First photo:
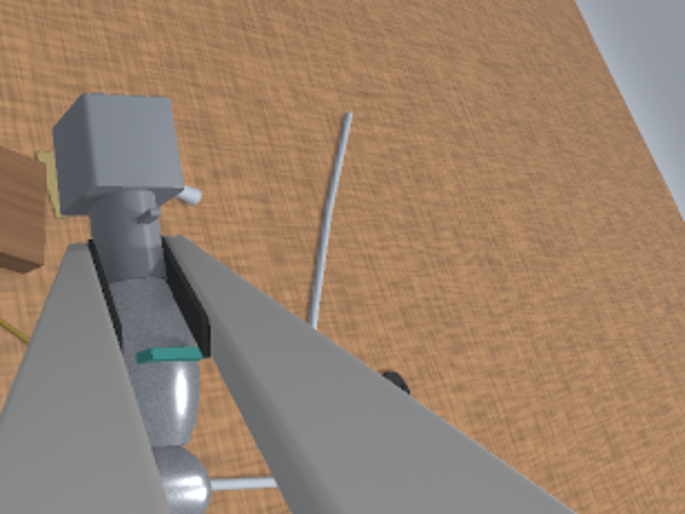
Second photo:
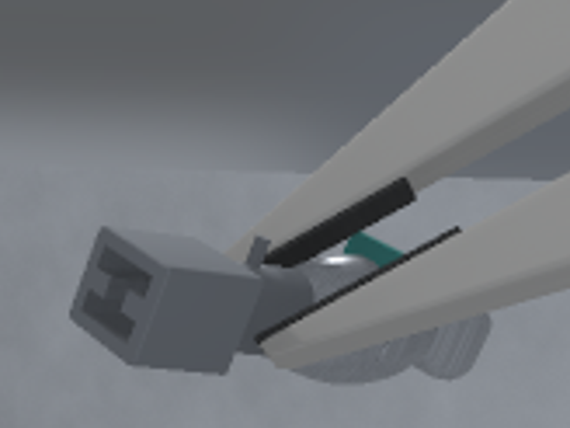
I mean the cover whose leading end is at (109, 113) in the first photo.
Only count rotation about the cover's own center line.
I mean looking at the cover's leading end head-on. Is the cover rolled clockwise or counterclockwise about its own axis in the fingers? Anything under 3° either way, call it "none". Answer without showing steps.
Counterclockwise

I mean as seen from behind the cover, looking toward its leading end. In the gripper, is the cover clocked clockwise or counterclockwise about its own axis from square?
Clockwise

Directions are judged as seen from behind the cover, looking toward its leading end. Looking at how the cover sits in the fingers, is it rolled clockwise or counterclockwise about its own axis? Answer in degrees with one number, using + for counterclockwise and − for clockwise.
-17.5

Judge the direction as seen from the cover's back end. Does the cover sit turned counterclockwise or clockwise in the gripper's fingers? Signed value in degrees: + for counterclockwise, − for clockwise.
-17.5
